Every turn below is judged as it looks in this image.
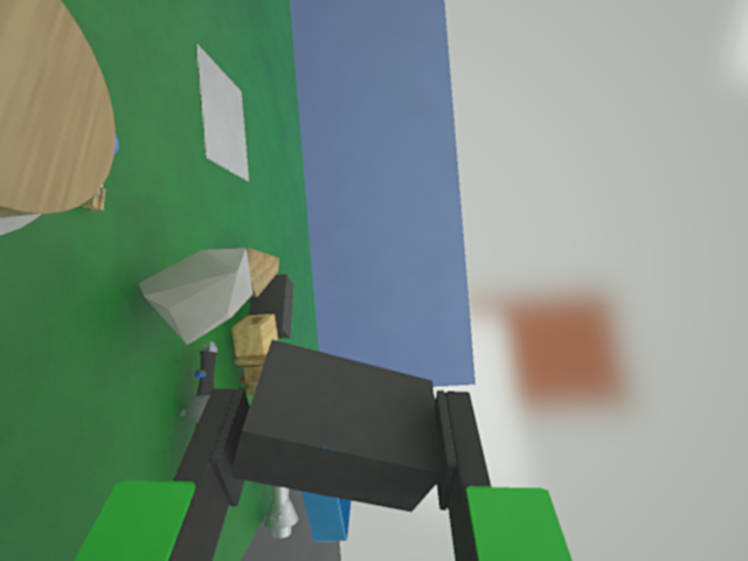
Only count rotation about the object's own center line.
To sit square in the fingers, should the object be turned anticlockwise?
yes
